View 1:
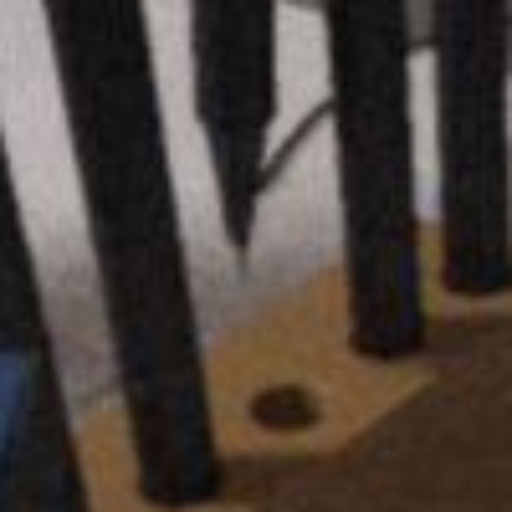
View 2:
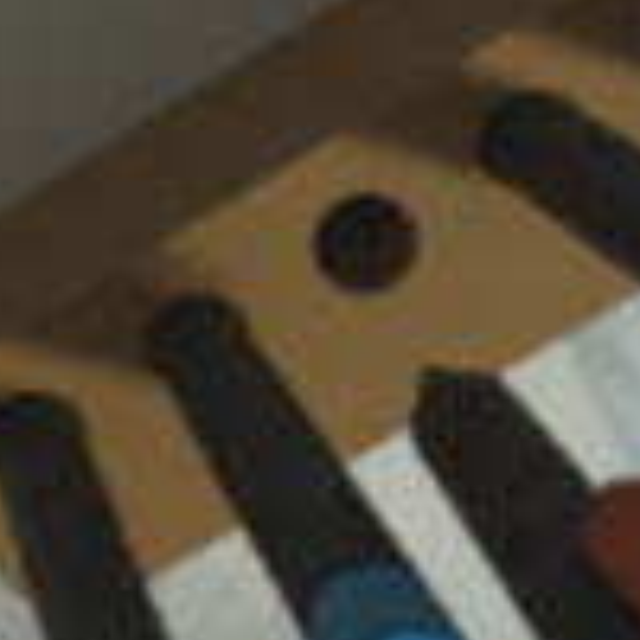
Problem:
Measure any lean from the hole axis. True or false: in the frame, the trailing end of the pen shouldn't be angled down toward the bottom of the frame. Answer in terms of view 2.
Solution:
False
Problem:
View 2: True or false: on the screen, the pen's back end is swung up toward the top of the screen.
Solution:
True
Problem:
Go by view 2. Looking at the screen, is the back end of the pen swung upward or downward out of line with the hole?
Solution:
upward
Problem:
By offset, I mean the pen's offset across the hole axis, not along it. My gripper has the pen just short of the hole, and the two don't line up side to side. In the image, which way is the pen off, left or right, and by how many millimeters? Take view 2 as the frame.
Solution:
Right, 3.2 mm
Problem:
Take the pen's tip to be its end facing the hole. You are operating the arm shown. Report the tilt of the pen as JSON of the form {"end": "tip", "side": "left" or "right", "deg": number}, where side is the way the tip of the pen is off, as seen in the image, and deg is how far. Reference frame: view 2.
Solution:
{"end": "tip", "side": "right", "deg": 5}
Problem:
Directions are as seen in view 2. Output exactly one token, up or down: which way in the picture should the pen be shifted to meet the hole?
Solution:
up
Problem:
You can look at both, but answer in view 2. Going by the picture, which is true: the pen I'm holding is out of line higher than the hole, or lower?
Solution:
lower
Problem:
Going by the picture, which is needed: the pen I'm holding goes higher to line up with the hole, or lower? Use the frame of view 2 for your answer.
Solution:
higher
